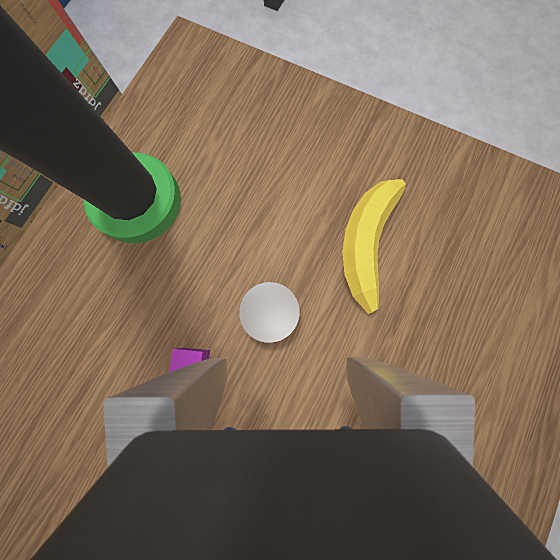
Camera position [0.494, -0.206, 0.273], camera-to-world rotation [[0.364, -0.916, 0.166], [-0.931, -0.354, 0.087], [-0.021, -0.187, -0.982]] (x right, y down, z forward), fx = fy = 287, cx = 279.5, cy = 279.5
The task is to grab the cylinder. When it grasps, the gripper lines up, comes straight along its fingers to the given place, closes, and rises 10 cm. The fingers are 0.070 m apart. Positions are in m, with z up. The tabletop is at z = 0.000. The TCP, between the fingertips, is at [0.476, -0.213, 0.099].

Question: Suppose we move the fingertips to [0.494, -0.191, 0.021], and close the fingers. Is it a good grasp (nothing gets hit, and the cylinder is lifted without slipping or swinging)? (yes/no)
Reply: no

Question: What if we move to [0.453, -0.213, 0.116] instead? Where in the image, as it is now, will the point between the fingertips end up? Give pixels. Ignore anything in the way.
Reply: [270, 416]

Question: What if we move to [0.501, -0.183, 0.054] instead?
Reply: [260, 315]
